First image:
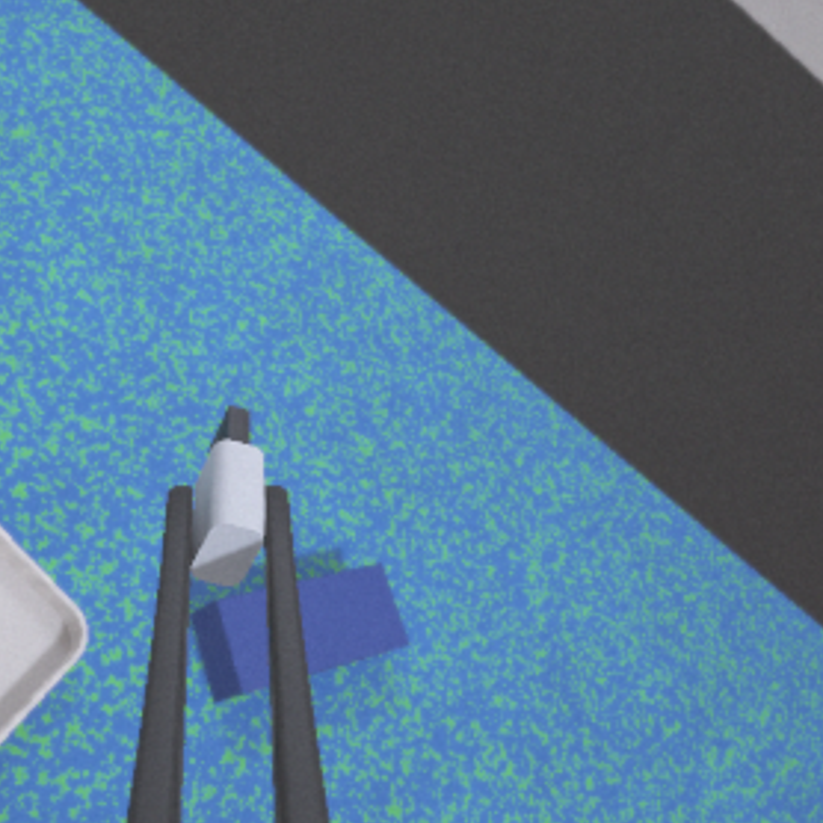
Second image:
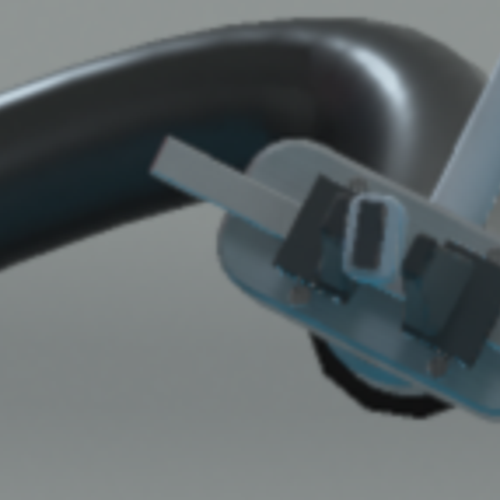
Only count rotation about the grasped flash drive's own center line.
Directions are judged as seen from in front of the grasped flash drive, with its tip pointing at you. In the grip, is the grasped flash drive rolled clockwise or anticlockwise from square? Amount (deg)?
20 degrees anticlockwise
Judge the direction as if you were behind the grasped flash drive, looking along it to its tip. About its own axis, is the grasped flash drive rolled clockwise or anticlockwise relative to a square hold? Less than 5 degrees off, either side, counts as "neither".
clockwise
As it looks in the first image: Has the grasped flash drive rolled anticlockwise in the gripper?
no
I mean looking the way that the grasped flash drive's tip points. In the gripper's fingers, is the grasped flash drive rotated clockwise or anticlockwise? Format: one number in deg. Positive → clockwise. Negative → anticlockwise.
20
